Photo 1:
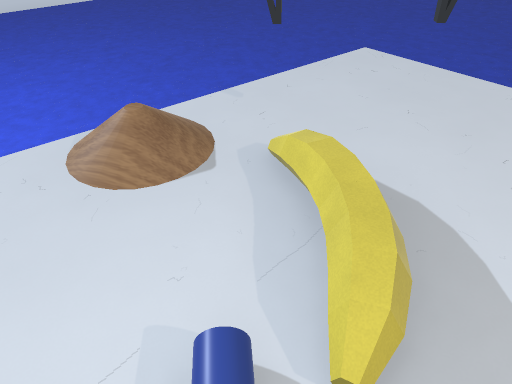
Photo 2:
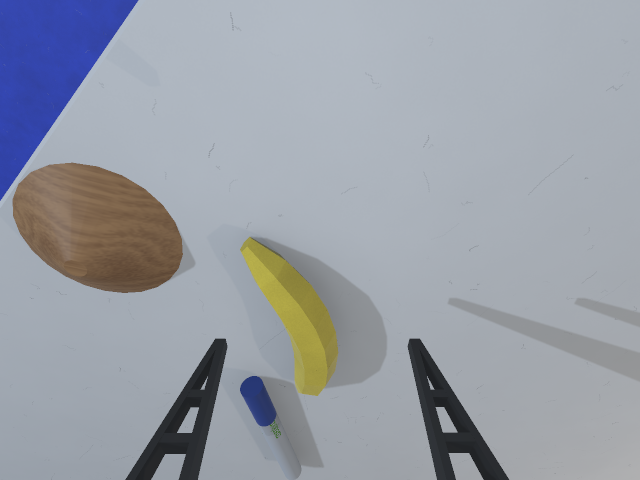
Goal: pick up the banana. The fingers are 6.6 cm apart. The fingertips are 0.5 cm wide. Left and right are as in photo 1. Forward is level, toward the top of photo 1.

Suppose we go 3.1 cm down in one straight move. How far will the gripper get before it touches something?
All the way
